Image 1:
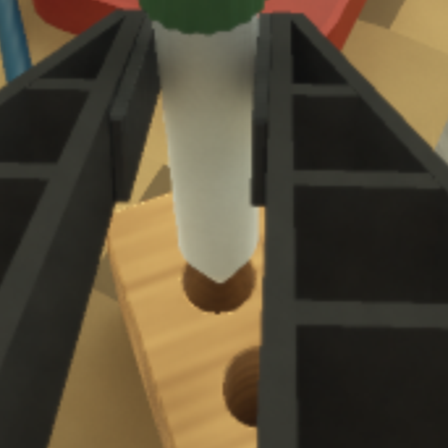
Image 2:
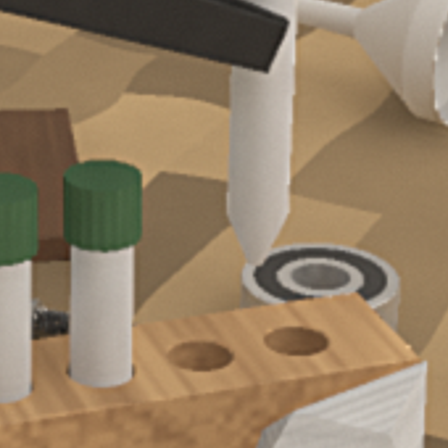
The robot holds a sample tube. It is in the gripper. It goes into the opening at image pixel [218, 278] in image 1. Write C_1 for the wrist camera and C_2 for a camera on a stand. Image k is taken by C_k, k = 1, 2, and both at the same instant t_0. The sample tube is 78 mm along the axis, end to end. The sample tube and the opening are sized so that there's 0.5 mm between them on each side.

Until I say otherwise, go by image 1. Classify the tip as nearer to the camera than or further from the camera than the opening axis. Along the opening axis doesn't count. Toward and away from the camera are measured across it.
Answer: Nearer

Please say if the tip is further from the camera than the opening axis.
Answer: No

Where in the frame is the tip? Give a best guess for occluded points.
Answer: (220, 273)

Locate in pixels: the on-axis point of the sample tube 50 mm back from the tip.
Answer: (208, 70)

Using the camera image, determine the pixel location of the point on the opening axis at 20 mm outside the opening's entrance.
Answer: (215, 218)

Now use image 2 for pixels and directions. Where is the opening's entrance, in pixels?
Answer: (296, 339)

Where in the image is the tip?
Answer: (255, 262)

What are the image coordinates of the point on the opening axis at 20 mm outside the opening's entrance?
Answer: (300, 253)

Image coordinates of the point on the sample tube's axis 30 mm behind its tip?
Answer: (260, 127)

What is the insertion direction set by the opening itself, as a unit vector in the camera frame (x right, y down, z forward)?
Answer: [-0.02, 0.93, 0.37]

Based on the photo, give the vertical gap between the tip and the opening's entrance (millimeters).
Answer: 18.0 mm

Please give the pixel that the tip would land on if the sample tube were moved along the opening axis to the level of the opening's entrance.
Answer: (252, 340)

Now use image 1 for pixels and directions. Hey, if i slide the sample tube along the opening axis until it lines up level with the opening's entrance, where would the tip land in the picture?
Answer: (223, 325)
